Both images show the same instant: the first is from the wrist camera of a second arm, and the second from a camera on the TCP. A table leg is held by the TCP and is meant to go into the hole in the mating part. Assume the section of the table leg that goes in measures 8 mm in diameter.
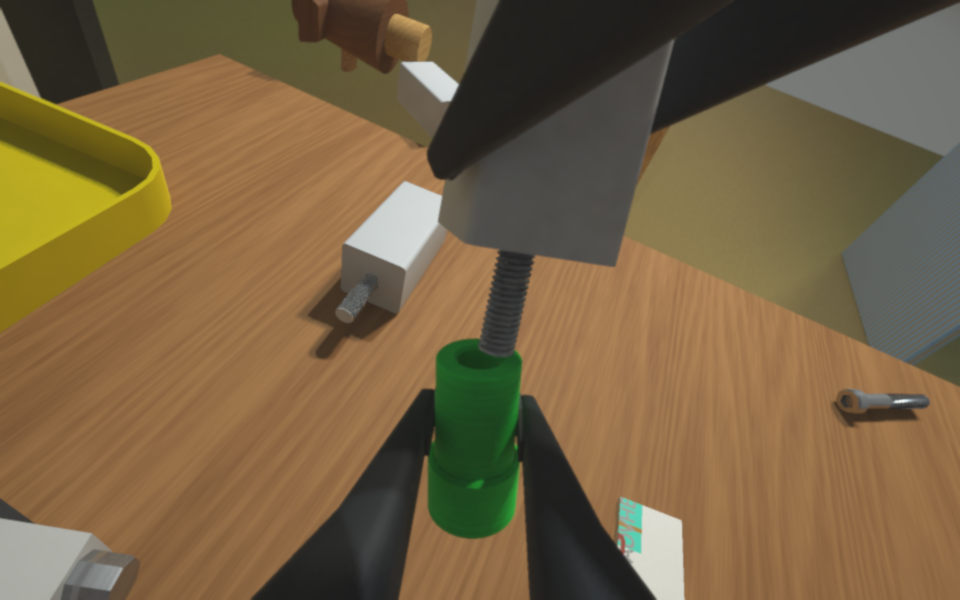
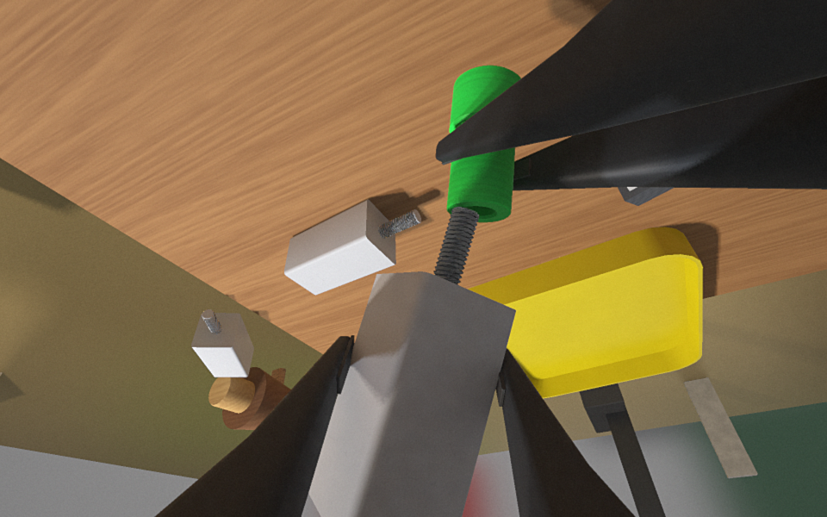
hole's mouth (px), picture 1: (479, 356)
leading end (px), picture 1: (495, 350)
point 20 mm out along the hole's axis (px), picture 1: (484, 264)
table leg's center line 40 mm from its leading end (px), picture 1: (537, 154)
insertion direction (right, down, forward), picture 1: [-0.05, 0.93, 0.37]
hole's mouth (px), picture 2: (478, 212)
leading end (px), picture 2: (465, 212)
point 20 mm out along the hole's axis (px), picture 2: (472, 282)
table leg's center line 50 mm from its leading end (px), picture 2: (412, 393)
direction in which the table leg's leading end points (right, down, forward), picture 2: [0.29, -0.93, 0.22]
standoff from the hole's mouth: 0.8 mm
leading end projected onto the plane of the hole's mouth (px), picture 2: (466, 209)
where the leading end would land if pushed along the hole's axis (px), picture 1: (495, 353)
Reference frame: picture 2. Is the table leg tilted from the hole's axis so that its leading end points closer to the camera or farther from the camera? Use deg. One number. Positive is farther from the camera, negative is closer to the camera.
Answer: 2.0
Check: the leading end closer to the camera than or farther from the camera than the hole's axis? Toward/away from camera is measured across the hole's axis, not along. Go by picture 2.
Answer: closer
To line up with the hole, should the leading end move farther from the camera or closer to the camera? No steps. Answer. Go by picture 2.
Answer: farther
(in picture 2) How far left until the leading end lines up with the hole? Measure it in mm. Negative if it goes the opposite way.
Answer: -3.4
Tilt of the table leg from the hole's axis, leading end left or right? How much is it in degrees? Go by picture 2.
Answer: right, 10.5°
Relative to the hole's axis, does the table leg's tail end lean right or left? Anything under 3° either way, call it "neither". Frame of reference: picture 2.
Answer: left
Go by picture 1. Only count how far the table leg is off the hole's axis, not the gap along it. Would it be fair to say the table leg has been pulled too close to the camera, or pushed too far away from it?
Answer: pushed
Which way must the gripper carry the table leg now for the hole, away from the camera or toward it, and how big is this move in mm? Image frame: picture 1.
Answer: Toward the camera, 1.7 mm.
